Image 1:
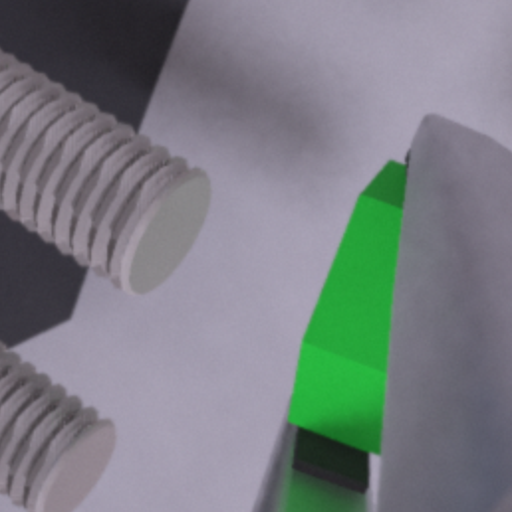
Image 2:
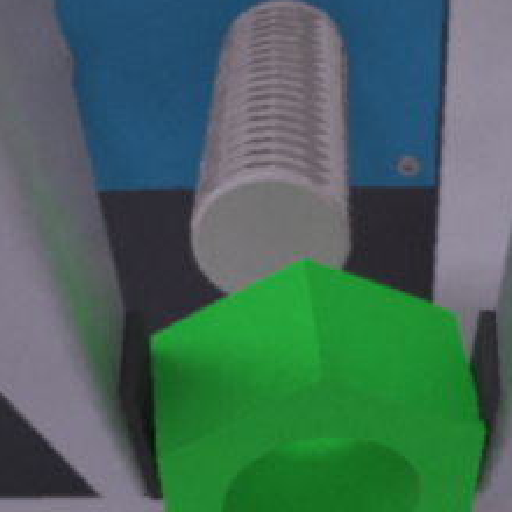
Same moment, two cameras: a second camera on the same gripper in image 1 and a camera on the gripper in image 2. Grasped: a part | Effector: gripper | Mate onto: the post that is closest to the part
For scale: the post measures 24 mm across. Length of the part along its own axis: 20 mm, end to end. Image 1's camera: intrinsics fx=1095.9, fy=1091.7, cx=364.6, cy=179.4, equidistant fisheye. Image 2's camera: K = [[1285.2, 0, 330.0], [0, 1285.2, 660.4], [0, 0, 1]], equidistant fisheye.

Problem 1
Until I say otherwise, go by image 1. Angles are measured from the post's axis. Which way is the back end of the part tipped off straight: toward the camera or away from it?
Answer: The back end is tipped away from the camera.
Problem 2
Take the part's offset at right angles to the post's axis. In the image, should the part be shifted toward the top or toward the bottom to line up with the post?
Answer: Toward the bottom
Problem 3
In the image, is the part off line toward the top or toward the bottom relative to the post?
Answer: Toward the top
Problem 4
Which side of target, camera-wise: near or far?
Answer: Far.
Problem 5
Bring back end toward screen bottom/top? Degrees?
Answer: Toward screen bottom, 10°
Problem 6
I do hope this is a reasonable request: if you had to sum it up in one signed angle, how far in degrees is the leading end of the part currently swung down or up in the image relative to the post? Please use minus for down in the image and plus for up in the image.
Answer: -10°
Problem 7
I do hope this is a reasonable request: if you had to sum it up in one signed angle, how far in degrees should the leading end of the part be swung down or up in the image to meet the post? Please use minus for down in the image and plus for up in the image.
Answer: +10°
